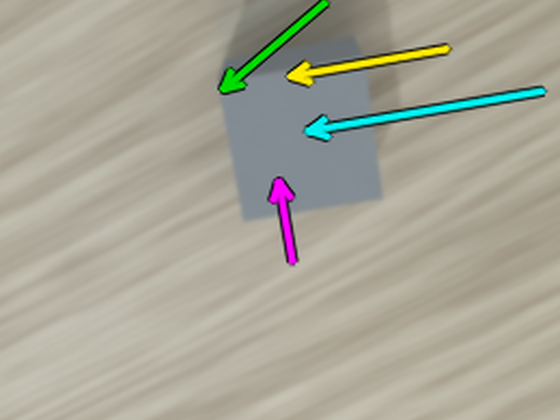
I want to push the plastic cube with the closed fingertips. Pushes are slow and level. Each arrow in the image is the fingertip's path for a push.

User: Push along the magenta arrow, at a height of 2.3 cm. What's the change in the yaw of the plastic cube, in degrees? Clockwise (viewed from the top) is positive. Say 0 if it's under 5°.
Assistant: 10
